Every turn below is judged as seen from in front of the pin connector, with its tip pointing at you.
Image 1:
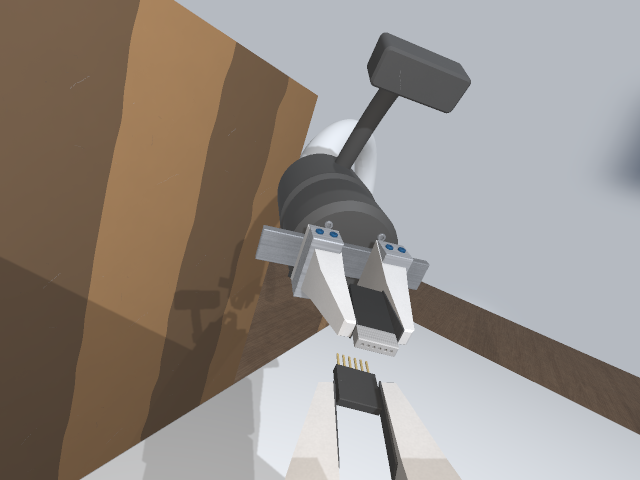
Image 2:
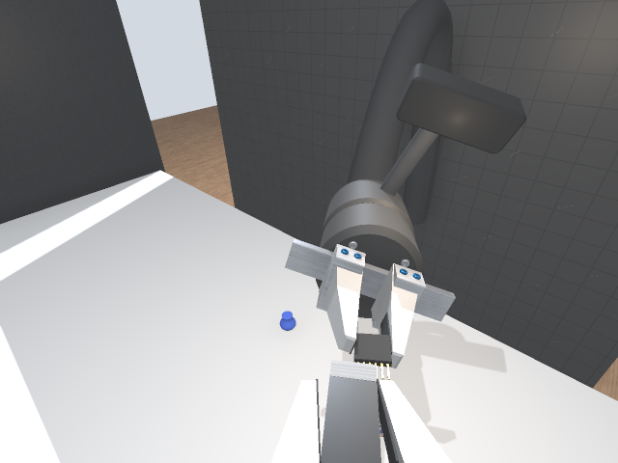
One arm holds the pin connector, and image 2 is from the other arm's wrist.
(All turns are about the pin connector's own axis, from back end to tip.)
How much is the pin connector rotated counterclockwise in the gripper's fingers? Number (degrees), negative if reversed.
19

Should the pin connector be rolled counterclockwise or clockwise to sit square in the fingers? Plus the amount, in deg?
Clockwise, 19 degrees
